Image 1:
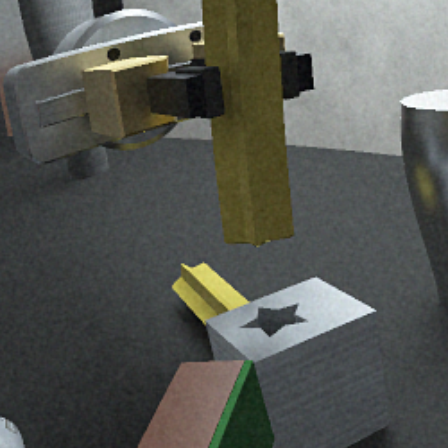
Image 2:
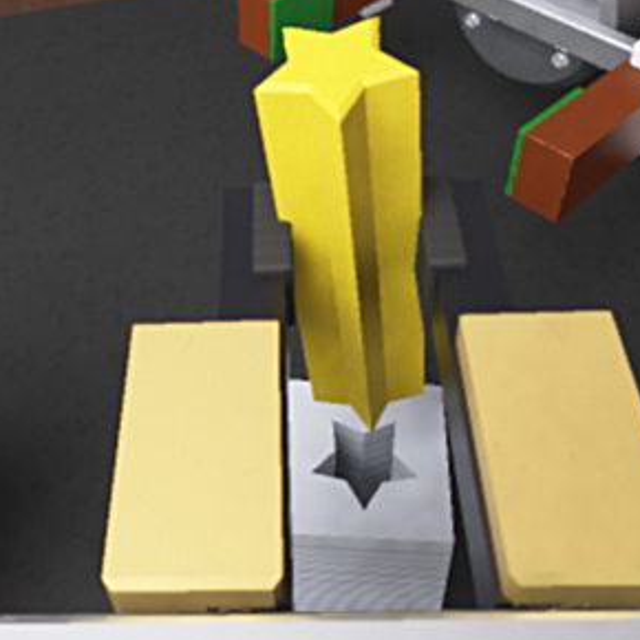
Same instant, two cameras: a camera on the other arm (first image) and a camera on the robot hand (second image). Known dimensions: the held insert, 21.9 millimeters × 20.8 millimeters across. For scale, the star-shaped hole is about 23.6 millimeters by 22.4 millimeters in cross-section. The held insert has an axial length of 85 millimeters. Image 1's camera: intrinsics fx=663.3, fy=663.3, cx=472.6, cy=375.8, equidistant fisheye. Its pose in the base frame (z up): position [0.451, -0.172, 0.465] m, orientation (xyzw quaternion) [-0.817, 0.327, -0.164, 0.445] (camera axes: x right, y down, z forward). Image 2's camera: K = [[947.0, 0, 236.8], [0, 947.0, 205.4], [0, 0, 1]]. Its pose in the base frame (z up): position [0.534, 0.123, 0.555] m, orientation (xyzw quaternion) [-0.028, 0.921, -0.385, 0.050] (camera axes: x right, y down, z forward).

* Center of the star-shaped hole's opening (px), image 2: [364, 459]
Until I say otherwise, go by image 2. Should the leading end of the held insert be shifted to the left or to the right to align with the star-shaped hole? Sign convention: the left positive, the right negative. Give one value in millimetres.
0
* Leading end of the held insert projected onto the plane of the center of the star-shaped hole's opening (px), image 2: [364, 458]
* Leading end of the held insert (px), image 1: [260, 238]
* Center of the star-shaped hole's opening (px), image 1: [274, 318]
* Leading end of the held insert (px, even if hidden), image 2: [367, 384]
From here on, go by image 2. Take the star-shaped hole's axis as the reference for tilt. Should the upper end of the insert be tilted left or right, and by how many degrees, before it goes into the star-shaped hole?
Right, 4.3 degrees
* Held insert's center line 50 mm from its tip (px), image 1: [245, 77]
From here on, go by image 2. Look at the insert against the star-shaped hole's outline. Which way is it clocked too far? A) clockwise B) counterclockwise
B
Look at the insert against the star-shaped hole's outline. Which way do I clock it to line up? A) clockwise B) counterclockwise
A
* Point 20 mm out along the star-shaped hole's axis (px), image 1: [264, 263]
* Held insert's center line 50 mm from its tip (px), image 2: [350, 224]
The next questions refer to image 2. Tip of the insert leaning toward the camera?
No
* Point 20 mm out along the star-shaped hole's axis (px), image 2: [366, 408]
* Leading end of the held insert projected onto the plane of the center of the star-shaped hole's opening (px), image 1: [275, 319]
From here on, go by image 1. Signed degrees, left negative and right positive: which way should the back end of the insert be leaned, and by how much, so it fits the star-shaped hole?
-2.5°
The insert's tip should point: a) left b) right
b
